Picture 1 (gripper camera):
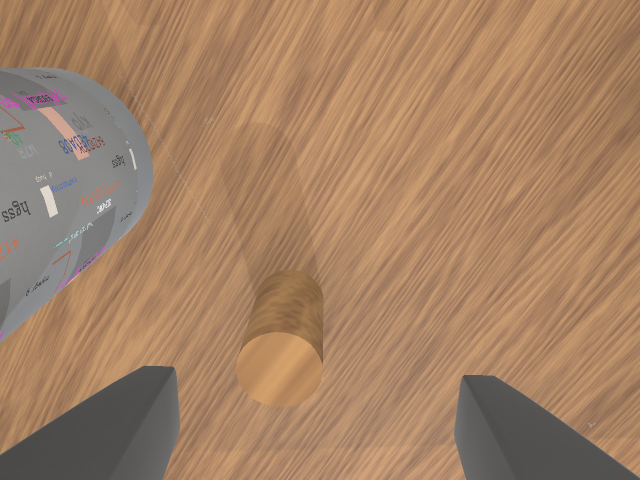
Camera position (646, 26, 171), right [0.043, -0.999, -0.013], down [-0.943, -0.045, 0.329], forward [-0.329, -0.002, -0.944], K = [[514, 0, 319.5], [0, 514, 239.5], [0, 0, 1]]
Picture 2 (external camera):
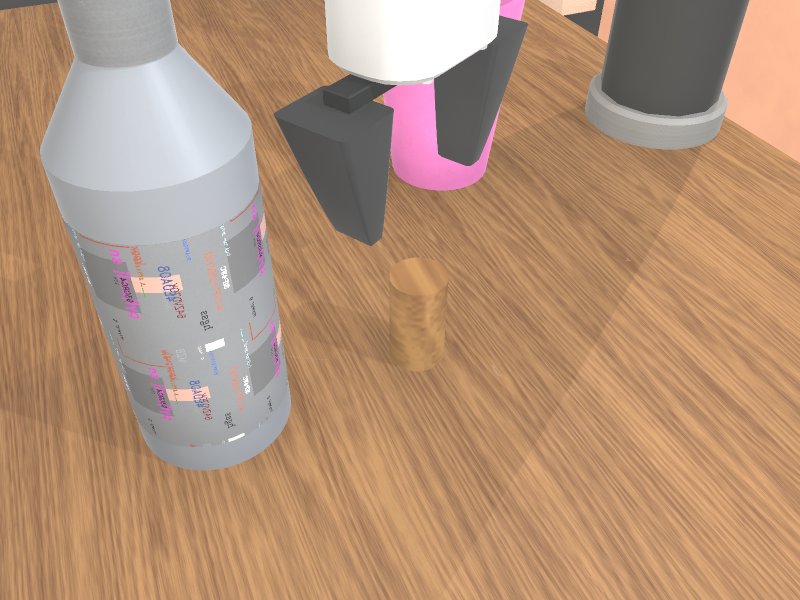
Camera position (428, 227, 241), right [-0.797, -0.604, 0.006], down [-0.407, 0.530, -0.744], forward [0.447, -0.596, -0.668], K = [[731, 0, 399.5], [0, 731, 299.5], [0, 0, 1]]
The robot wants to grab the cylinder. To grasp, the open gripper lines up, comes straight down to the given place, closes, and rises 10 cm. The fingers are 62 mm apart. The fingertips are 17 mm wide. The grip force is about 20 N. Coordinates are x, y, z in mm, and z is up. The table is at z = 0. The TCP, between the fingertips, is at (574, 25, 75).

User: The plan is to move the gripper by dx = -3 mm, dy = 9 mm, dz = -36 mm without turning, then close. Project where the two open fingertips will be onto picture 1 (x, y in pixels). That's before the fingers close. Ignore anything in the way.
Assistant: (183, 327) and (396, 333)

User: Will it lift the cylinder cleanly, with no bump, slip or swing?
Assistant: Yes
